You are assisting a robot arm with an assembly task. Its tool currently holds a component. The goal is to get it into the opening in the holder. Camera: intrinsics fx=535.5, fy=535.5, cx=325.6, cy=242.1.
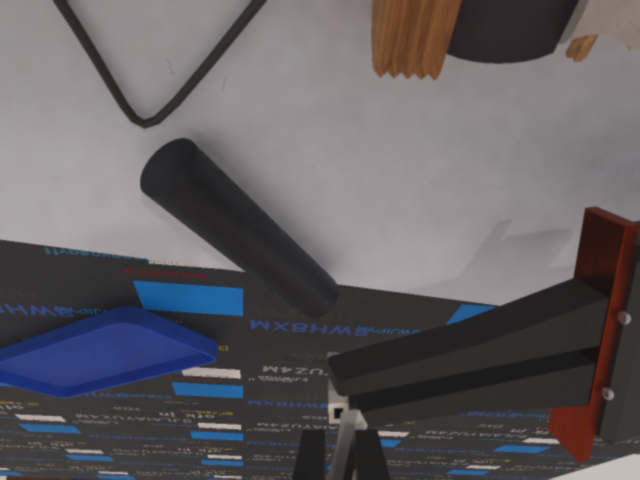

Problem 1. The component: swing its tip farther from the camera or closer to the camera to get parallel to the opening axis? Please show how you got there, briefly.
Tip at (357, 405)
20 mm back along its center line: (345, 457)
If it were straight, that would be at (360, 451)
The difference has a component of 7.4 px farther from the camera
At about 2.66 px/mm, that's 7.4 / 2.66 = 2.8 mm
Its rear end leans asin(2.8 / 20) = 8° that way, so its tip points closer to the camera
Answer: farther
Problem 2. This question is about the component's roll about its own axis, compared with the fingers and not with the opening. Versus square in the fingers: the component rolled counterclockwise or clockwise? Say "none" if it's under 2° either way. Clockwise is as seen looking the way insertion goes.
counterclockwise
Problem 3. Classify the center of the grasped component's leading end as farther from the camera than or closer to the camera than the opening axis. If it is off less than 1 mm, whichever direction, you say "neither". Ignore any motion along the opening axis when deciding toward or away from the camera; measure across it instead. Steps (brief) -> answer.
Tip at (357, 405), opening at (338, 413)
Gap along the axis ≈ 1.9 mm
Pushed straight in, it lands at (357, 401)
Its miss has a component of 11.5 px closer to the camera
Scale that way ≈ 2.45 px/mm
Offset = 11.5 / 2.45 = 4.7 mm
Answer: closer
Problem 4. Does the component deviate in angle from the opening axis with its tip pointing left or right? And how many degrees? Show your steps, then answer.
Tip at (357, 405)
20 mm back along its center line: (345, 457)
If it were straight, that would be at (360, 451)
The difference has a component of 15.4 px left
At about 3.44 px/mm, that's 15.4 / 3.44 = 4.5 mm
Its rear end leans asin(4.5 / 20) = 13° that way, so its tip points right
Answer: right, 13°
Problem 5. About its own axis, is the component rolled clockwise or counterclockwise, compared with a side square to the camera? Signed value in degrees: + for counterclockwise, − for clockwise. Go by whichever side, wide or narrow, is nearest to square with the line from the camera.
32
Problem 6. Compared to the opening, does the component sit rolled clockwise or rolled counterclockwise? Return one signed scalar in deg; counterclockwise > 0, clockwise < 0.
22
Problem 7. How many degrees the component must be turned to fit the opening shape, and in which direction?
22° clockwise
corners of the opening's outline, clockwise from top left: (334, 408), (342, 408), (343, 418), (334, 418)
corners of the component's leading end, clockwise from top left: (351, 401), (358, 400), (363, 409), (356, 410)
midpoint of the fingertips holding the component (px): (340, 447)
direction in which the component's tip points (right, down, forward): [0.23, -0.51, 0.83]
